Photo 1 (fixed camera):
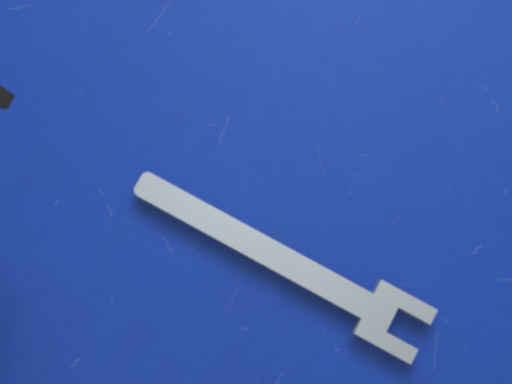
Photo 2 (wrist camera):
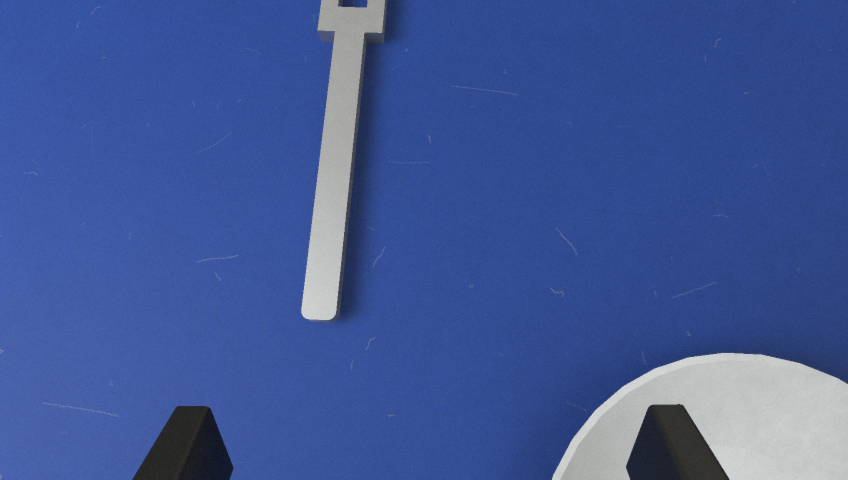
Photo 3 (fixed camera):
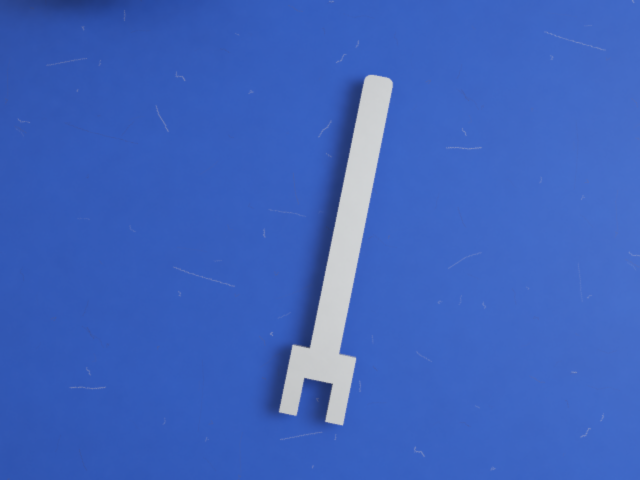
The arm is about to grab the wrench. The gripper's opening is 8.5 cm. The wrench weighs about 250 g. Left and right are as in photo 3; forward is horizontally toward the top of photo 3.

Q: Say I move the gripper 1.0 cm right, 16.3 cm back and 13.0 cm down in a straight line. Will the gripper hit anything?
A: Yes
